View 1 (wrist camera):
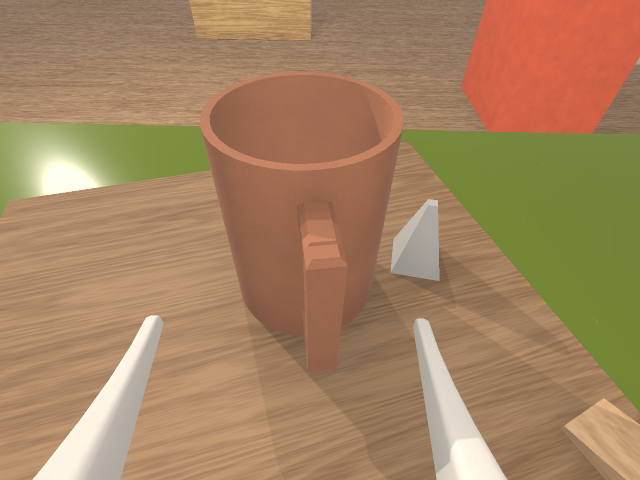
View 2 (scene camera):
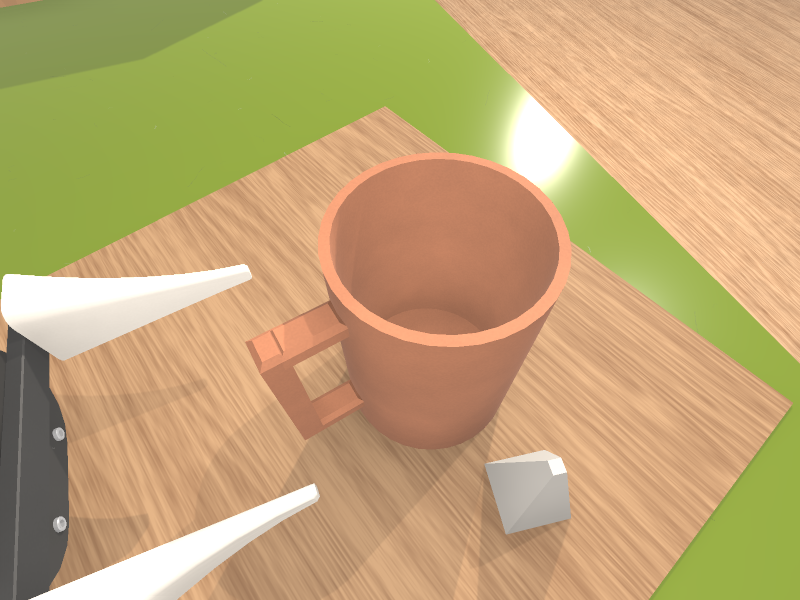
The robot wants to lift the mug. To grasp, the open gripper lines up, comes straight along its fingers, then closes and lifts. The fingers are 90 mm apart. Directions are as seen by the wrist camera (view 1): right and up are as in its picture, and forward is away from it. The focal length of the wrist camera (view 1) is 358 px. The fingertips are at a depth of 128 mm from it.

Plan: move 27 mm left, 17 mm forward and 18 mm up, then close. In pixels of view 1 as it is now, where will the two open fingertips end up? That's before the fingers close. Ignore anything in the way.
(112, 265) and (335, 267)

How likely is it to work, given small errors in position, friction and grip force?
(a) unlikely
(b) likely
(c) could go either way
c
